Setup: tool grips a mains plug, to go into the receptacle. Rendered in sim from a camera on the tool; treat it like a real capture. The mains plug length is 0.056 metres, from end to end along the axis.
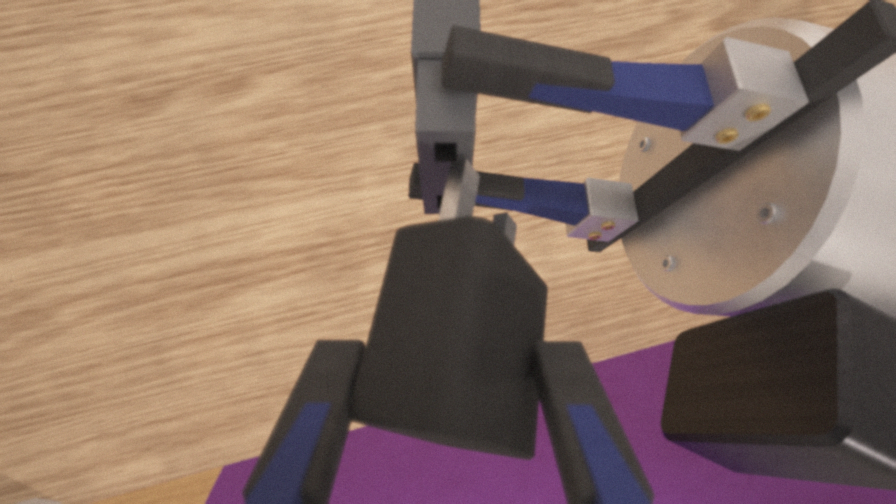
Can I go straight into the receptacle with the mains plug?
Not yet. Tilt the mains plug's rear end 10° right and 4° away from the camera, pivoting on its leading end. Turn it 31° clockwise, as seen from its rear end. Shift the mains plug 10.0 mm left and 2.5 mm towards the camera. Then guide it straight in.

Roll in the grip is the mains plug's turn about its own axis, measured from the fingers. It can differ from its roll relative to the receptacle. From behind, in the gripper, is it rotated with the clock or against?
against

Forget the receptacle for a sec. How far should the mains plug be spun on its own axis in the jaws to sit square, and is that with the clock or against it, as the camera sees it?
31 degrees with the clock
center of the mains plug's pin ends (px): [487, 194]
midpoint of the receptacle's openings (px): [445, 179]
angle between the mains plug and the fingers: 42°
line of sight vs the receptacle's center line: 58°
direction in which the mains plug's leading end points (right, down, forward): [0.17, -0.88, 0.44]
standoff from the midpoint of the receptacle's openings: 2.9 mm
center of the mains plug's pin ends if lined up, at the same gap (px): [445, 190]
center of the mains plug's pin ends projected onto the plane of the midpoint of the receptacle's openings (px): [486, 184]
